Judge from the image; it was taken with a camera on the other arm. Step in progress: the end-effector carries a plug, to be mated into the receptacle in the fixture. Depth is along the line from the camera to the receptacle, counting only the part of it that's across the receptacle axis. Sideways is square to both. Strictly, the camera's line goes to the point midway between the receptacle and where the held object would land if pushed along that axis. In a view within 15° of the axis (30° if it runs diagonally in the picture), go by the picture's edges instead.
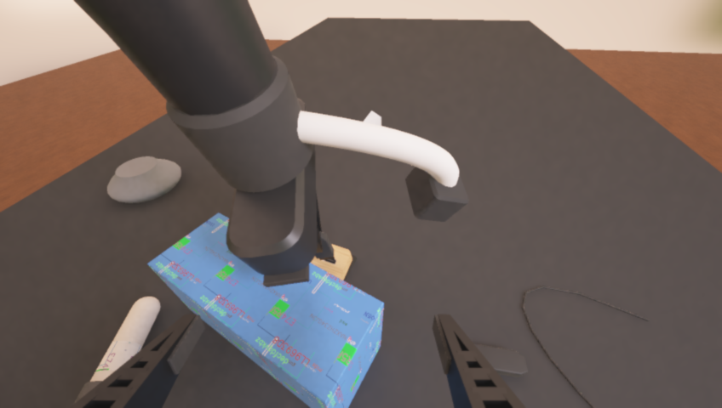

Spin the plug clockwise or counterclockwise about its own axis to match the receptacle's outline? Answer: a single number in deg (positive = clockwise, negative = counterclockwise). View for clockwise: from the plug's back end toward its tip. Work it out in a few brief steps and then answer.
Across its tip, its midline runs from [320, 258] to [334, 256]
Matched to the receptacle, that would run from [320, 255] to [333, 259]
So it's rolled about 28° counterclockwise
=> 28
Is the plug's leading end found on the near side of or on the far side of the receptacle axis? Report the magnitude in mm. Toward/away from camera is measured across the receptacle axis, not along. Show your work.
Tip at [327, 257], receptacle at [329, 259]
Gap along the axis ≈ 4.3 mm
Pushed straight in, it lands at [328, 259]
Its miss has a component of 0.7 px to the far side
Scale that way ≈ 0.92 px/mm
Offset = 0.7 / 0.92 = 0.8 mm
=> Far side, 0.8 mm
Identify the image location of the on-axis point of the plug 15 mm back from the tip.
[323, 251]
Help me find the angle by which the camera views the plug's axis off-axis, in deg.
25 deg
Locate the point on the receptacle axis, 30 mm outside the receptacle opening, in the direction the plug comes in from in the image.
[322, 245]
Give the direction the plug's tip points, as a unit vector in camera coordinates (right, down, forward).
[0.11, 0.53, 0.84]
